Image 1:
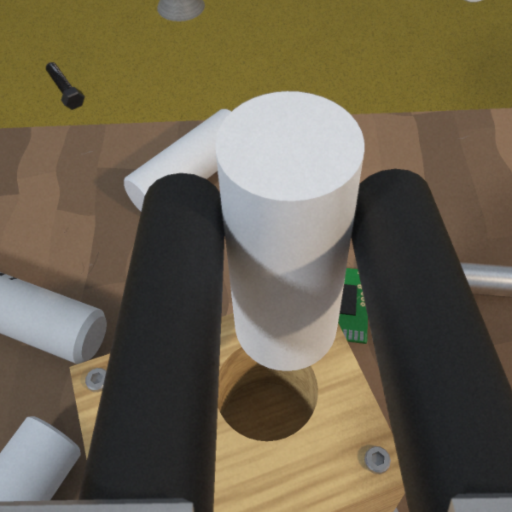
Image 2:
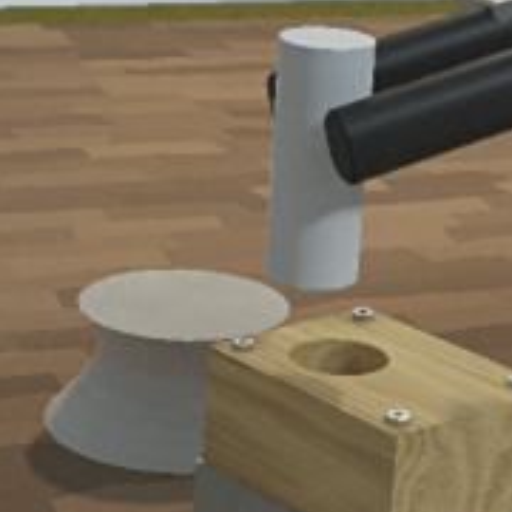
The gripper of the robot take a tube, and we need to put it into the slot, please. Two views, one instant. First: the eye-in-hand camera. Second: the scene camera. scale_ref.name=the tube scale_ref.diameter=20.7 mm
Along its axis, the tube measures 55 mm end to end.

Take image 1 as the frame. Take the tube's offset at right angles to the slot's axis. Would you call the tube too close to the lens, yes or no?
No
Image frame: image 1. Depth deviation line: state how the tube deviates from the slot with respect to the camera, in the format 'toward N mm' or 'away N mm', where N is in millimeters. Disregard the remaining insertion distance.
away 6.6 mm
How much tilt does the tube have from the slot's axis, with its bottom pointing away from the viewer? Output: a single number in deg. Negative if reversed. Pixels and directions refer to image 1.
0
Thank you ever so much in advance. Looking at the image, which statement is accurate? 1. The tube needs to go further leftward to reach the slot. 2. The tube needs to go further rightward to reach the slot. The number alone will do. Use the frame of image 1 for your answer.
1
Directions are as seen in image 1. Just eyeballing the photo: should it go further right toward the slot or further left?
It should go further left.
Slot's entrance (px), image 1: [266, 388]
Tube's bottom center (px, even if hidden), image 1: [285, 324]
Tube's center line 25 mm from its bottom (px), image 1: [287, 257]
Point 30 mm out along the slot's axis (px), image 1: [266, 325]
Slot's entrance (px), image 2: [338, 356]
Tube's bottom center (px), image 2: [310, 277]
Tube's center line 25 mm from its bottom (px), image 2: [318, 169]
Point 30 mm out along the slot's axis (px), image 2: [347, 228]
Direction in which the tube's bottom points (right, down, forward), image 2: [-0.08, 0.97, 0.22]
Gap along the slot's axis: 17.6 mm
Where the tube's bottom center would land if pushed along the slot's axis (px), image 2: [305, 352]
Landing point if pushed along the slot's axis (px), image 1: [284, 360]
